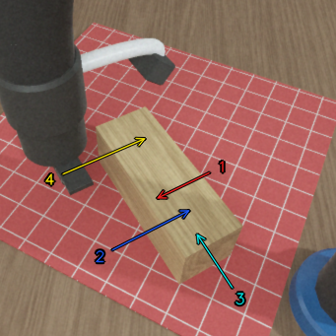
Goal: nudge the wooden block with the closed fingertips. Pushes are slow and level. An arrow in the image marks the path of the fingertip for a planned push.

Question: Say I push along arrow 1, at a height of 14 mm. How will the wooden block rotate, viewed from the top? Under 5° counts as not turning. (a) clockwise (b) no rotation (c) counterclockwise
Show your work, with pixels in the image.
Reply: The push goes from [209, 172] to [157, 197].
In the image, it goes mostly left.
The center of mass is at [161, 189]. Projected to the push's height, it's at [160, 197].
The push's line passes through the center of mass.
Pushing left, through the center of mass, slides it with almost no turn.
Answer: b
